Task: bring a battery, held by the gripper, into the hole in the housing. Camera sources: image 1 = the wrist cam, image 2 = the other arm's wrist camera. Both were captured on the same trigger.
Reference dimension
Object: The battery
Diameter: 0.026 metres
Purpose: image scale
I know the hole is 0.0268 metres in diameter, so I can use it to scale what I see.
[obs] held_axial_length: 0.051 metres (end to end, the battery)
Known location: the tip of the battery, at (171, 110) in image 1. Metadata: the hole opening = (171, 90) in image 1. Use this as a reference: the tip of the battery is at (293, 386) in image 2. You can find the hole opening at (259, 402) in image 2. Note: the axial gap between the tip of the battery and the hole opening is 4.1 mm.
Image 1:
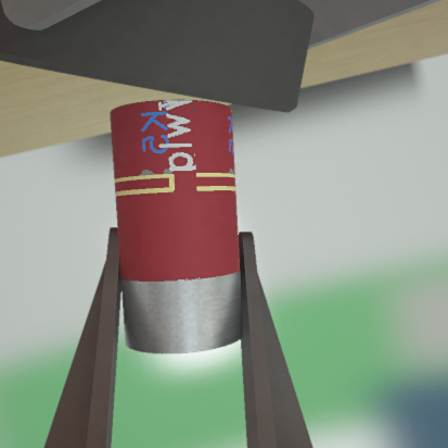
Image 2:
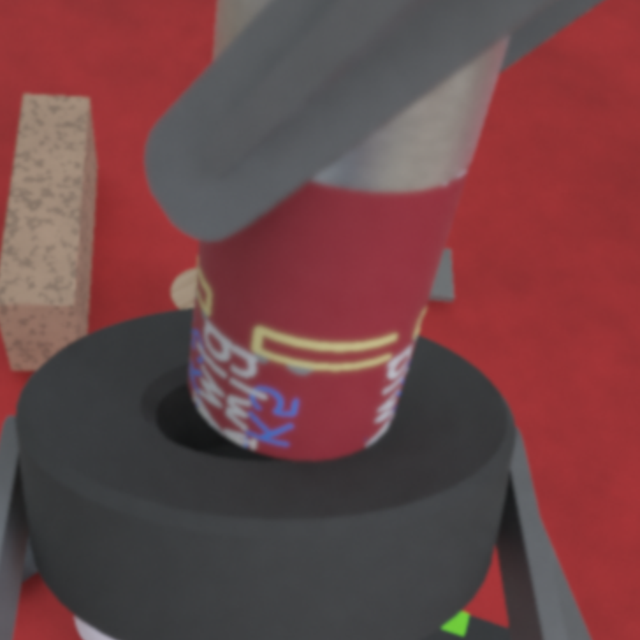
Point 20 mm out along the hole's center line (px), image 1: (159, 179)
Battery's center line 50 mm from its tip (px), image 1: (185, 339)
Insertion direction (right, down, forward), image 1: [0.18, -0.95, -0.26]
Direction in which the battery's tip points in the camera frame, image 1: [-0.05, -1.00, -0.07]
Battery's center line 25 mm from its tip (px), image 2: (326, 212)
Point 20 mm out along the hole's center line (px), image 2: (264, 252)
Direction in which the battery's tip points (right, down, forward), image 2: [-0.19, 0.69, 0.70]
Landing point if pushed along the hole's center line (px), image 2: (292, 415)
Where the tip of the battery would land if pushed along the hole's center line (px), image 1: (174, 91)

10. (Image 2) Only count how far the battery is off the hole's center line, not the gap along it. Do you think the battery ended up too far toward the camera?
Yes

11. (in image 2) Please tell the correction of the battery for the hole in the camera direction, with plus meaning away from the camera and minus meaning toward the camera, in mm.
+3.3 mm

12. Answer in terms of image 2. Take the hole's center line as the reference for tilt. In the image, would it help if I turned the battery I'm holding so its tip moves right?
Yes

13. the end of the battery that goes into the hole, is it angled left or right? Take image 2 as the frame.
left

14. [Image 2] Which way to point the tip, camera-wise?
Toward the camera.

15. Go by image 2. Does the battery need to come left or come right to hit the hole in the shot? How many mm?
Left, 4.3 mm

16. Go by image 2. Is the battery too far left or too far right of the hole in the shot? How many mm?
Right, 4.3 mm
